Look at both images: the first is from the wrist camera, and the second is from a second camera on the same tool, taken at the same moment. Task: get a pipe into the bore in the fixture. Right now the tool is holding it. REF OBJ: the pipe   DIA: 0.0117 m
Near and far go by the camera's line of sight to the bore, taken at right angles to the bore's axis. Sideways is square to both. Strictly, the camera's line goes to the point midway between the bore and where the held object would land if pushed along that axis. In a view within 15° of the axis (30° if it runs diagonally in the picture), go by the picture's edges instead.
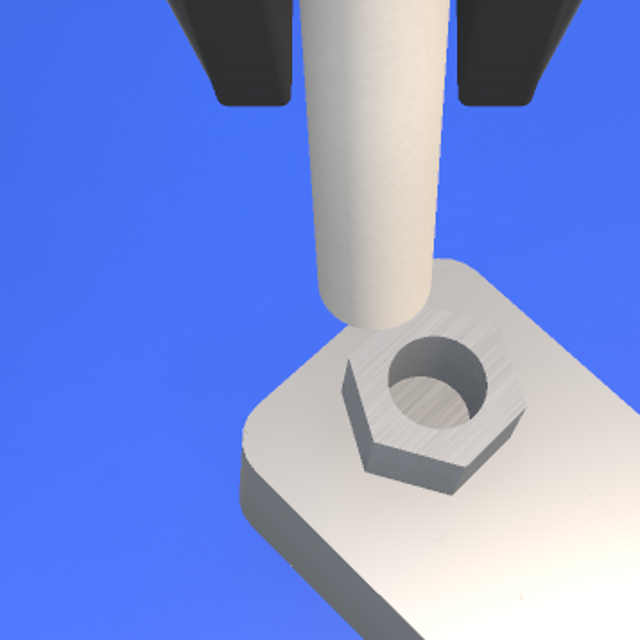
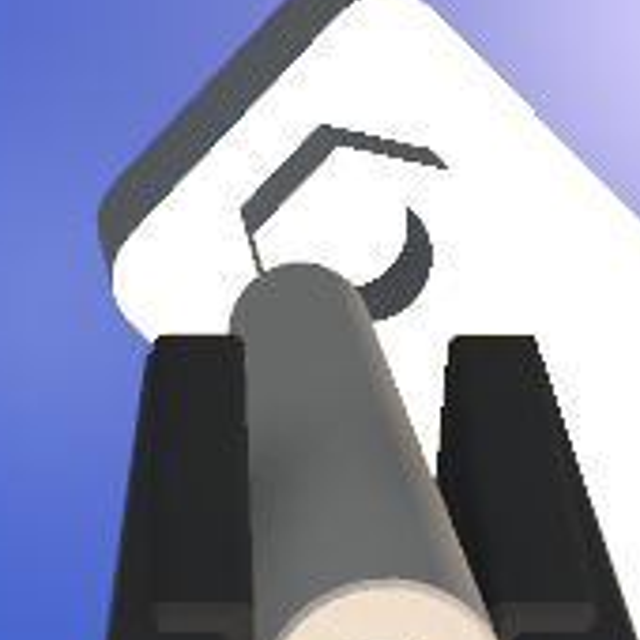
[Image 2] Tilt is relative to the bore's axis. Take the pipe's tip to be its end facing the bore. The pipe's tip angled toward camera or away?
away
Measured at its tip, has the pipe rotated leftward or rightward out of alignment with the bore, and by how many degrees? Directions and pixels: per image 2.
Rightward, 3°
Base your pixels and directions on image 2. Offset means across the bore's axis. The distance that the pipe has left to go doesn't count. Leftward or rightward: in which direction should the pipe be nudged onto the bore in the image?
Rightward
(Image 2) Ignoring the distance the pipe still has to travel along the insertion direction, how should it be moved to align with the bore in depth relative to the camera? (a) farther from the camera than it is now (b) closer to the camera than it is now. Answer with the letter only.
a
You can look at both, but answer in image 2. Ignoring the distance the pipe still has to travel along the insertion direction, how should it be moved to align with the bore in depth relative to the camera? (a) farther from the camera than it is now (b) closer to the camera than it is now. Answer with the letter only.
a
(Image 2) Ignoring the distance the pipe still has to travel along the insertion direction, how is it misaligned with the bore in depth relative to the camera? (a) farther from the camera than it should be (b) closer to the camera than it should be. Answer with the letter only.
b
